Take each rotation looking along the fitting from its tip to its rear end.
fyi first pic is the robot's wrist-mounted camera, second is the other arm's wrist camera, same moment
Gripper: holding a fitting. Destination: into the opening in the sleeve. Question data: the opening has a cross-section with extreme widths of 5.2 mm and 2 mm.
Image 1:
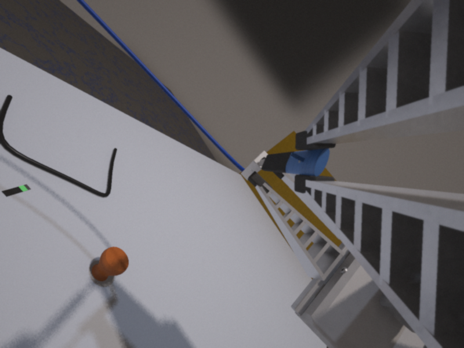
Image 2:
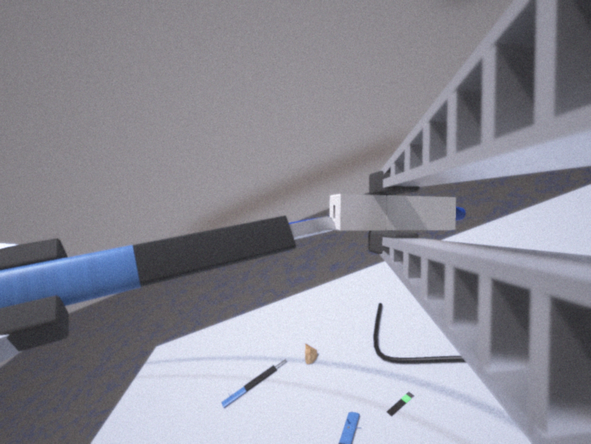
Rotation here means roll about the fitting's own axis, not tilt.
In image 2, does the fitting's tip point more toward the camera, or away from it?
away
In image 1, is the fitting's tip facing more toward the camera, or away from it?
away
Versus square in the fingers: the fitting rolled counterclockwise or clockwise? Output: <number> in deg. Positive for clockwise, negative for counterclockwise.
-23
